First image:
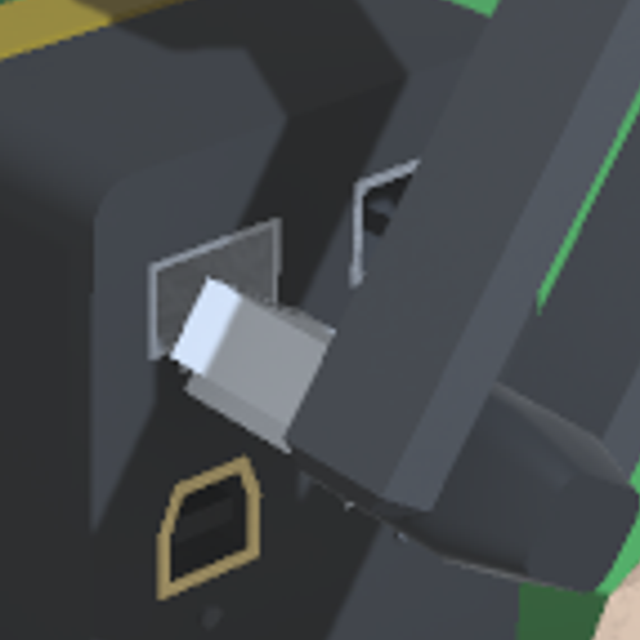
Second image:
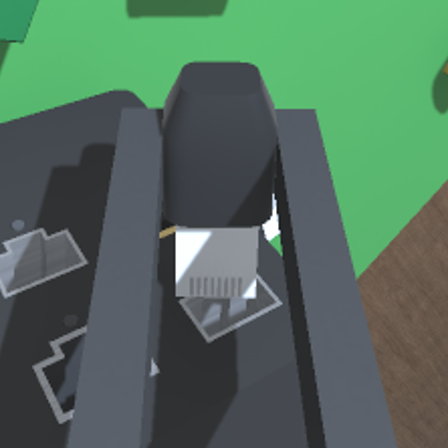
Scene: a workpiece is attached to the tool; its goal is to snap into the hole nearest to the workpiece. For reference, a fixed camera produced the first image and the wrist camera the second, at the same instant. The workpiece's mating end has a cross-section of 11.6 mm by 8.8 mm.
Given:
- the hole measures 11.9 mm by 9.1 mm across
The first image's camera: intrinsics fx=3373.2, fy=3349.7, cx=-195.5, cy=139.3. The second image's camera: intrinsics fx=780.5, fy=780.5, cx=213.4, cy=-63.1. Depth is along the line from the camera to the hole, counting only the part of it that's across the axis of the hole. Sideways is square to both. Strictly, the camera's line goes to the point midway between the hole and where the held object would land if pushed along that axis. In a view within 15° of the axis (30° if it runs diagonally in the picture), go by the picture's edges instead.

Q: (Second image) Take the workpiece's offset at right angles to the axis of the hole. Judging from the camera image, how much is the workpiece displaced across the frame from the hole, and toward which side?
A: 3 mm toward the left
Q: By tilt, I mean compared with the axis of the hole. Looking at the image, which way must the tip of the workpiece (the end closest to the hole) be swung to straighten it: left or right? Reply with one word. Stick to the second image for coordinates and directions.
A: left
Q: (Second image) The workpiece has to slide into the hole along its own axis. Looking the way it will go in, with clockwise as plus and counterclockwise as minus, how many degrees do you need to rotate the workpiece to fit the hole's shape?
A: -32°
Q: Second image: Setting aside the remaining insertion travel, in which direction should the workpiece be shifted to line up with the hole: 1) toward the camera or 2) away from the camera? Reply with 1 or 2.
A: 1
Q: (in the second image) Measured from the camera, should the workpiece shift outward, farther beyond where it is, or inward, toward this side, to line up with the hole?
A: Inward
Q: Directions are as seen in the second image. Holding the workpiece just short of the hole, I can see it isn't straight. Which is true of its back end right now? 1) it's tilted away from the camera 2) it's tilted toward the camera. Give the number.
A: 1
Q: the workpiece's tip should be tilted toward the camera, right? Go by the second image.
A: no
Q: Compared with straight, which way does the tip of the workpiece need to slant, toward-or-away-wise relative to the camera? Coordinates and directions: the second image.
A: Away from the camera
